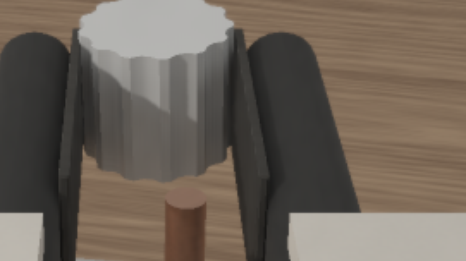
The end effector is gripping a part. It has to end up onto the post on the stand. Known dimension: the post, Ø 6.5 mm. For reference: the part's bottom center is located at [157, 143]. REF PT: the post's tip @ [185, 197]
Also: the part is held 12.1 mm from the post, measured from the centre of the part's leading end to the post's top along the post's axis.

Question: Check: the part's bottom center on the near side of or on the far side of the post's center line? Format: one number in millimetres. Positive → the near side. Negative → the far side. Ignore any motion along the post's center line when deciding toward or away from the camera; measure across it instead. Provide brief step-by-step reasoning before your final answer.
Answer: Bottom at [157, 143], post at [185, 197]
Gap along the axis ≈ 12.1 mm
Pushed straight on, it lands at [157, 211]
Its miss has a component of 14.1 px to the near side
Scale that way ≈ 3.41 px/mm
Offset = 14.1 / 3.41 = 4.1 mm
Answer: 4.1

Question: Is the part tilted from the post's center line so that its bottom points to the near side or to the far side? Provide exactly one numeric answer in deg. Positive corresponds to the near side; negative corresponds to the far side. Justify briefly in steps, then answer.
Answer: If it were straight, the part would be seen about 61° from end-on
It's seen about 60° from end-on
Its back end leans 61 - 60 = 1° to the near side, so its bottom points to the far side
Answer: -1

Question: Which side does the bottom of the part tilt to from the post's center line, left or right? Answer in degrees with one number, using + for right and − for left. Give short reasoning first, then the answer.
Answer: Bottom at [157, 143]
10 mm back along its center line: [156, 84]
If it were straight, that would be at [158, 84]
The difference has a component of 1.7 px left
At about 6.81 px/mm, that's 1.7 / 6.81 = 0.2 mm
Its back end leans asin(0.2 / 10) = 1° that way, so its bottom points right
Answer: 1

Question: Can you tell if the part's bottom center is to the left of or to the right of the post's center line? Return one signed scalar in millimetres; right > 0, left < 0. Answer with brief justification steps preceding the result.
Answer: Bottom at [157, 143], post at [185, 197]
Gap along the axis ≈ 12.1 mm
Pushed straight on, it lands at [157, 211]
Its miss has a component of 28.5 px left
Scale that way ≈ 6.41 px/mm
Offset = 28.5 / 6.41 = 4.4 mm
Answer: -4.4
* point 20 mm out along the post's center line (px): [188, 84]
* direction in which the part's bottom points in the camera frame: [0.03, 0.88, 0.47]
